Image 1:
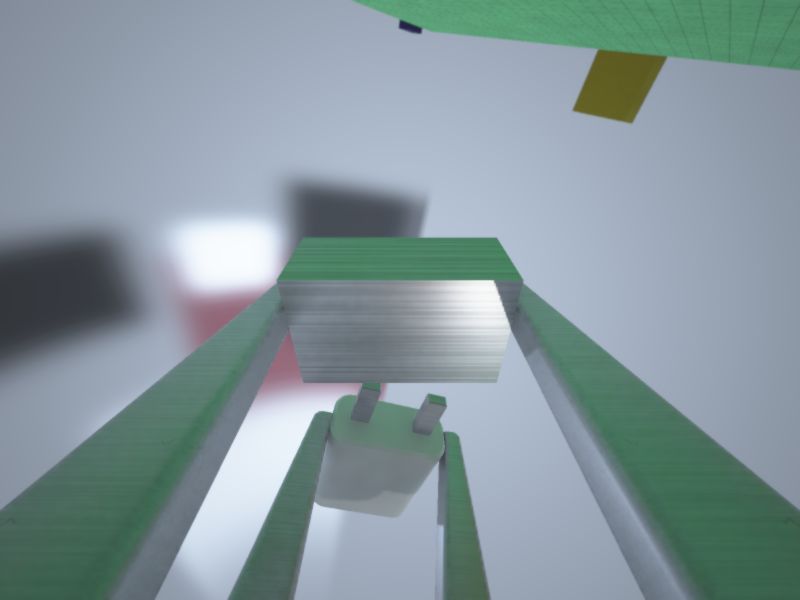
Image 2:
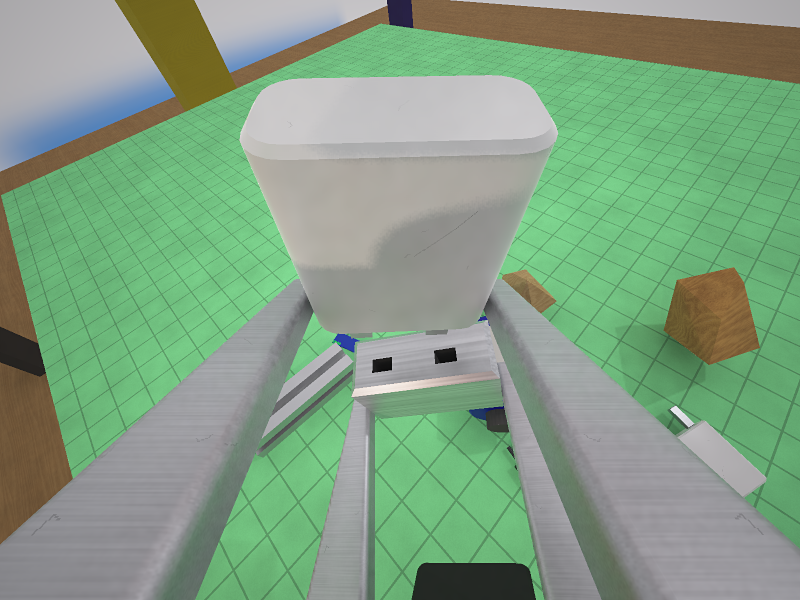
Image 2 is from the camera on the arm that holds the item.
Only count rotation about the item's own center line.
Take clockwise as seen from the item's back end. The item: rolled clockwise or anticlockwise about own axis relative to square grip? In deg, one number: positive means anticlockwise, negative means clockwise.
3

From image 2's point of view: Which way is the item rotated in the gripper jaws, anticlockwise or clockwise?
anticlockwise

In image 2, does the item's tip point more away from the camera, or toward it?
away
